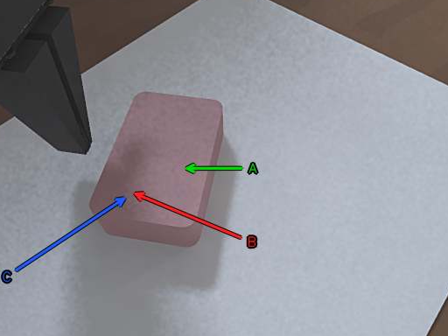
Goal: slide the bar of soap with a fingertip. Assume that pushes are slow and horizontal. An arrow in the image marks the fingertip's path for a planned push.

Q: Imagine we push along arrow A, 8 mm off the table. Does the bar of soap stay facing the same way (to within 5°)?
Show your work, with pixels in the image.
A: The push goes from [241, 168] to [186, 168].
In the image, it goes mostly left.
The center of mass is at [165, 163]. Projected to the push's height, it's at [166, 168].
The push's line passes through the center of mass.
Pushing left, through the center of mass, slides it with almost no turn.
Answer: Yes.
